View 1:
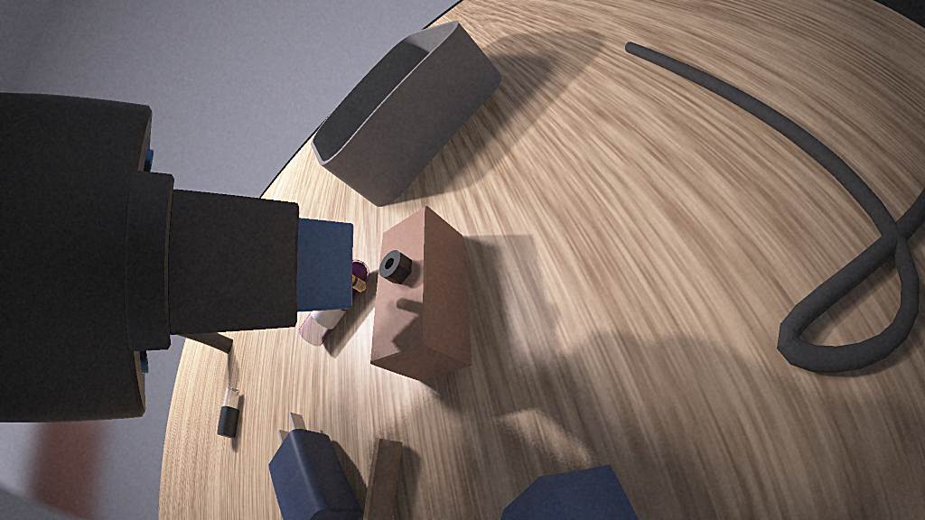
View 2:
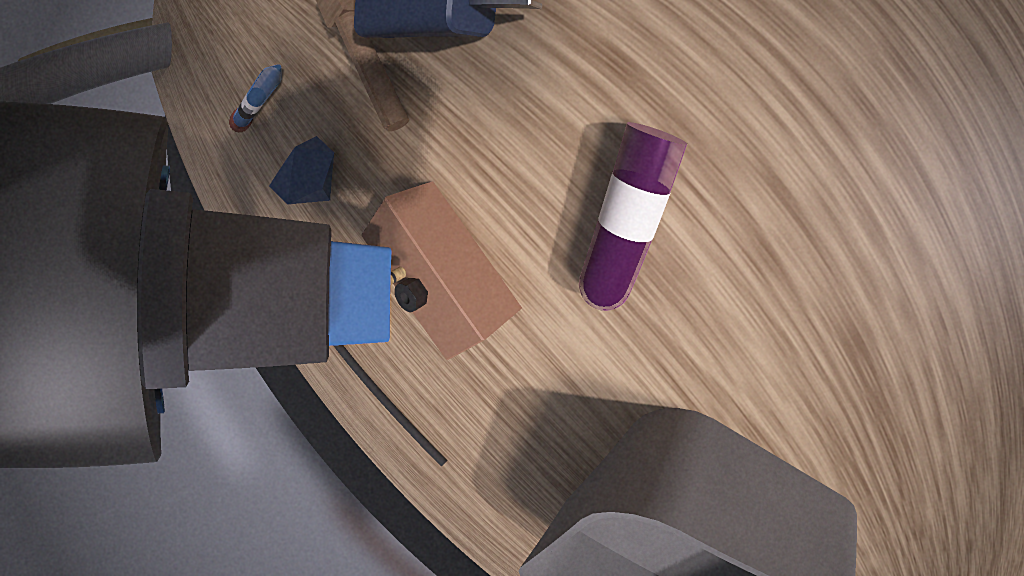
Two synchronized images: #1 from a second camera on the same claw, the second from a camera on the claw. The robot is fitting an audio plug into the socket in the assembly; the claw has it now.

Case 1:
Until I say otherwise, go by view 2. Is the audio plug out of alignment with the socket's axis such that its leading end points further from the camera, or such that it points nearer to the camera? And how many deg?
3° nearer
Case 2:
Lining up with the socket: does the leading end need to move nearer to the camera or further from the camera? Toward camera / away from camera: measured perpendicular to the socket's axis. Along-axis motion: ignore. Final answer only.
Further
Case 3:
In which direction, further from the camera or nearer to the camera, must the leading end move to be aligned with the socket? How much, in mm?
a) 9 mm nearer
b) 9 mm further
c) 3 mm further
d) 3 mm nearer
b
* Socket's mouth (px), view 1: (389, 263)
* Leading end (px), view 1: (363, 287)
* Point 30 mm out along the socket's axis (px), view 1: (313, 214)
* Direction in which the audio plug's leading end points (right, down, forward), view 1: [0.56, 0.47, 0.68]
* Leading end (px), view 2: (403, 271)
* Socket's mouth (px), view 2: (405, 298)
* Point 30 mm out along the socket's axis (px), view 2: (328, 345)
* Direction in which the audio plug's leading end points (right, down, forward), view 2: [0.58, -0.44, 0.69]
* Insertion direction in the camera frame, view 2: [0.55, -0.42, 0.73]
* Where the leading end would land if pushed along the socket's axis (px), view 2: (407, 269)
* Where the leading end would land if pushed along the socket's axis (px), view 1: (367, 289)
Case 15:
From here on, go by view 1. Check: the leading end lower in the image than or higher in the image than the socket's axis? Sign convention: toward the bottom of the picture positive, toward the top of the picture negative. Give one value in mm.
11
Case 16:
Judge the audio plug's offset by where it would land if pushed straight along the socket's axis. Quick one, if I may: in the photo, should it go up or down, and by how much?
Up, 11 mm
